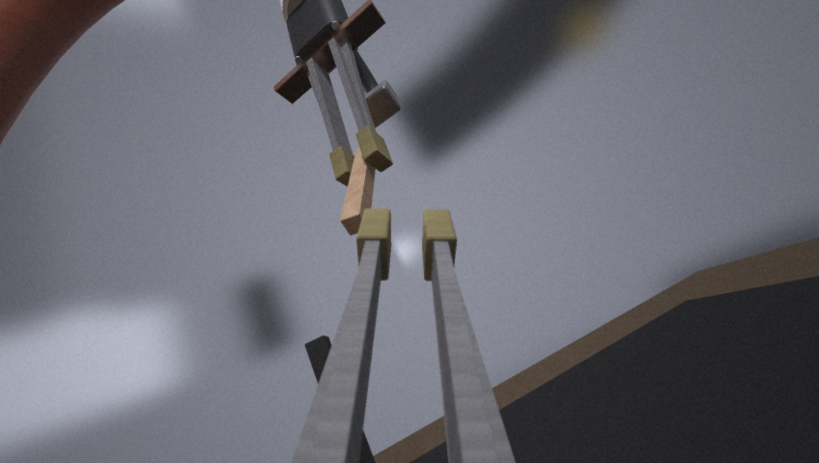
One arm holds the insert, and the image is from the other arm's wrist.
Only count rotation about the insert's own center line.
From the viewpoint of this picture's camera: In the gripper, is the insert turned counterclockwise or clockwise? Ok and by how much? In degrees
13.6° clockwise
